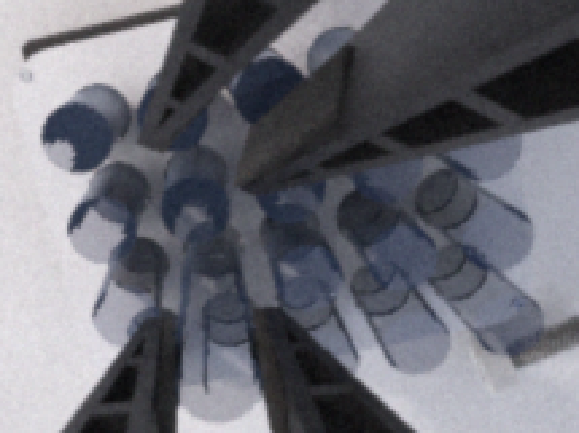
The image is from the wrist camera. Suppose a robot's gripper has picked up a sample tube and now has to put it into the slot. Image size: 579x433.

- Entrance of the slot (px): (213, 249)
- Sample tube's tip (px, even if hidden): (212, 262)
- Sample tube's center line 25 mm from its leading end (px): (213, 295)
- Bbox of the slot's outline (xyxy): [182, 219, 244, 278]
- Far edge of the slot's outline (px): (215, 278)
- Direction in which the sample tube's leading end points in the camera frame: [0.02, -0.25, 0.97]
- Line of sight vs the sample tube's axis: 20°
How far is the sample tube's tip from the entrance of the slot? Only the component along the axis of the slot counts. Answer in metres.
Can't tell exactly at this size: roughly 0.0000 to 0.0220 m. A closer look would help.
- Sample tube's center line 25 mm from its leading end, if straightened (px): (213, 295)
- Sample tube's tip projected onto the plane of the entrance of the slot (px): (211, 250)
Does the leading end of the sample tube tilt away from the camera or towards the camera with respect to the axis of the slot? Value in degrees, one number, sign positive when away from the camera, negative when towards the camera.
0
